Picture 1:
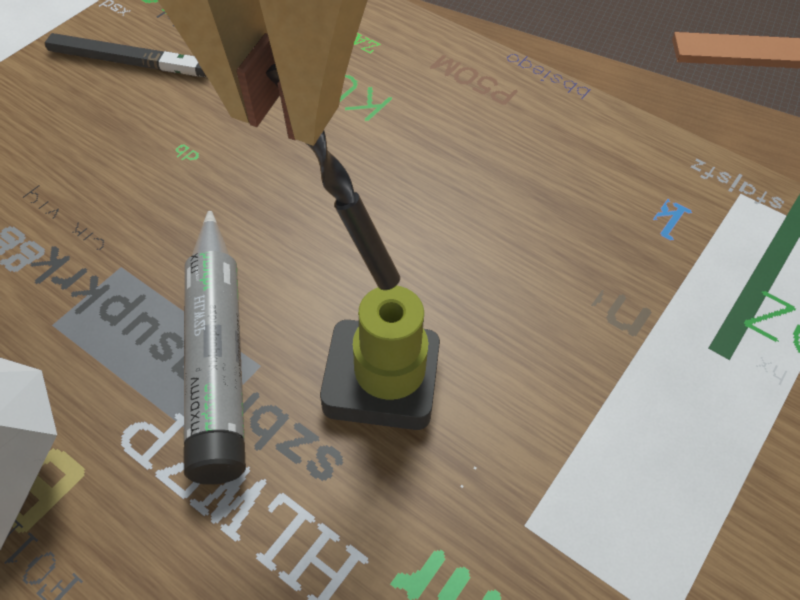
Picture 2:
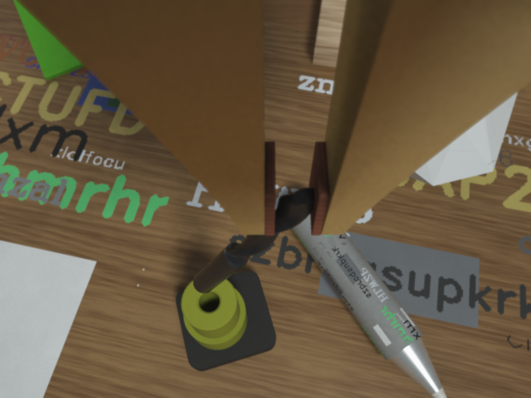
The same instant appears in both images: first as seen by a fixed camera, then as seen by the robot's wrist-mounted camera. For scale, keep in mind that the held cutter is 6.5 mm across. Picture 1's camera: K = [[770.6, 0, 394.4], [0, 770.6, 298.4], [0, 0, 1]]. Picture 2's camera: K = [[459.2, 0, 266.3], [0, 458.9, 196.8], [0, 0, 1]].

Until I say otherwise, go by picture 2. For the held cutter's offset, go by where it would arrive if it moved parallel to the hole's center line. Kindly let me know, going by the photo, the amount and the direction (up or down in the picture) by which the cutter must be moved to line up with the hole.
Down, 1.8 mm
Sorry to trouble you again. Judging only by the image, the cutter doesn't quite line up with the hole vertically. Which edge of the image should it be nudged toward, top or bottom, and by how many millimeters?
Bottom, 1.8 mm
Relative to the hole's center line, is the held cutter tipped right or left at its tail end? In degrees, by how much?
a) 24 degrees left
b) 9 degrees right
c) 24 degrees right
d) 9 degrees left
c
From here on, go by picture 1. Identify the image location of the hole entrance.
x=391, y=311
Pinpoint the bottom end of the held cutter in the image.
x=389, y=282
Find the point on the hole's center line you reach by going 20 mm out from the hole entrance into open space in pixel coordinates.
x=392, y=268
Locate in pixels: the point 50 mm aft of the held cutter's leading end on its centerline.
x=308, y=128
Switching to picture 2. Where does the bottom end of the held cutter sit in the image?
x=203, y=283
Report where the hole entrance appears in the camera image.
x=209, y=301
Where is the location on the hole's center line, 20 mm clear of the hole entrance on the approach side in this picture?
x=201, y=285
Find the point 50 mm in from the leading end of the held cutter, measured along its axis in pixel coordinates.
x=271, y=225
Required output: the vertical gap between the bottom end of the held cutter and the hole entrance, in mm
16.0 mm
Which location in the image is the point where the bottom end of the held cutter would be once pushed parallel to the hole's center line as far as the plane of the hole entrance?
x=209, y=295
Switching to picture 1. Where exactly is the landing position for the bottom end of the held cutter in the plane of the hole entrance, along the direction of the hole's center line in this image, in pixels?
x=389, y=316
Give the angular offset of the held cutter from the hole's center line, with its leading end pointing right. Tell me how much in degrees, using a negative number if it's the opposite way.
21
